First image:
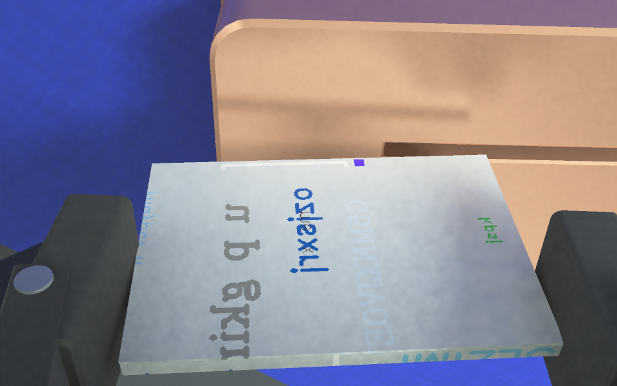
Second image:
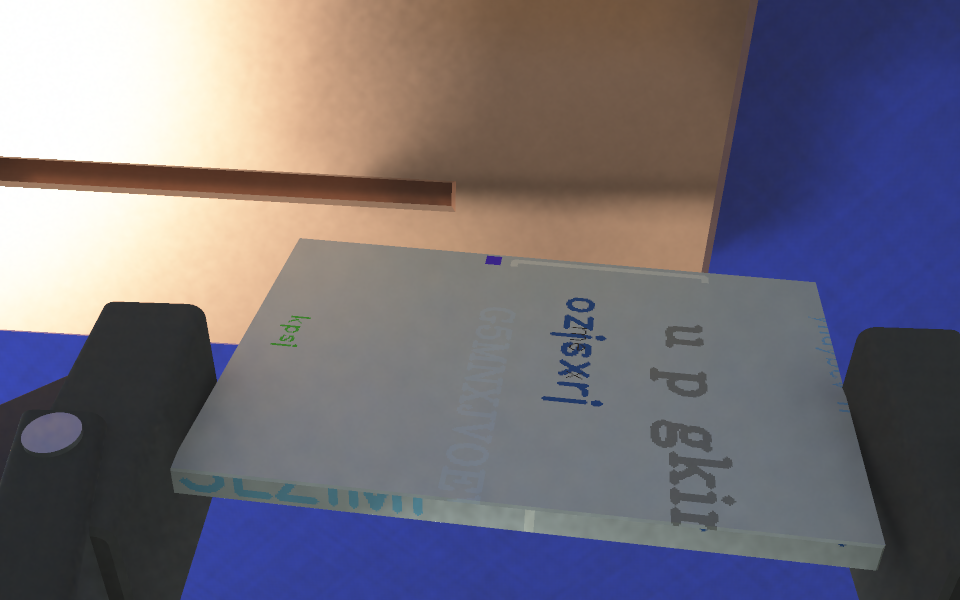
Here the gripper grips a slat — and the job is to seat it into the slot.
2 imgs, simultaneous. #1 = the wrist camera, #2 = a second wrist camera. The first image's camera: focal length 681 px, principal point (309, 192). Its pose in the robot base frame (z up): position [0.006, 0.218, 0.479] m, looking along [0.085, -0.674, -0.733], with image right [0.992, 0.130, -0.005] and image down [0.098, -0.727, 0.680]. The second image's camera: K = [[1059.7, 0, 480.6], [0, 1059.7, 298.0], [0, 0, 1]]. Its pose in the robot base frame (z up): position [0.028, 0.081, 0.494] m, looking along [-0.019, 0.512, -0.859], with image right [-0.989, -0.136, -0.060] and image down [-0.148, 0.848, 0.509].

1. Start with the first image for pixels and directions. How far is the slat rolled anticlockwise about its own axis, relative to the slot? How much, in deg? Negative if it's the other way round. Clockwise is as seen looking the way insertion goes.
+1
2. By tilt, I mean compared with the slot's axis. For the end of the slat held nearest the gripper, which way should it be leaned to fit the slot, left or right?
left
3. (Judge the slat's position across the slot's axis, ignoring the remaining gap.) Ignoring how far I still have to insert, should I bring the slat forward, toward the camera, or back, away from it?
I should bring it back.
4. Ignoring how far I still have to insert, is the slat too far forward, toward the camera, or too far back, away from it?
It's too far forward.
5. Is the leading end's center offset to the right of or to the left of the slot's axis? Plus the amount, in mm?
left, 39.0 mm
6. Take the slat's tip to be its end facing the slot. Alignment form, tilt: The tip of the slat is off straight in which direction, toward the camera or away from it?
The tip is off straight by 4° toward the camera.
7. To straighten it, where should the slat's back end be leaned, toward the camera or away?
It should be leaned toward the camera.
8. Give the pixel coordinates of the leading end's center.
(321, 164)
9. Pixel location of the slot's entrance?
(538, 154)
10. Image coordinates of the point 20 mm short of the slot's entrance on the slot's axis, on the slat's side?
(568, 221)
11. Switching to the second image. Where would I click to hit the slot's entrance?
(208, 183)
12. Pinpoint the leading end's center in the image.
(550, 269)
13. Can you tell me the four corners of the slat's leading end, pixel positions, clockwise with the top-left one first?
(300, 237), (815, 281), (810, 302), (301, 258)
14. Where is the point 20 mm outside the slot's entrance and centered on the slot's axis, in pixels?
(158, 273)
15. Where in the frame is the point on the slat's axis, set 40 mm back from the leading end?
(515, 507)
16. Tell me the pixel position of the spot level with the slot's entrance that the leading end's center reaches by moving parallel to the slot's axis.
(551, 226)
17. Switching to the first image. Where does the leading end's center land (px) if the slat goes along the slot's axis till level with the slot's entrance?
(320, 134)
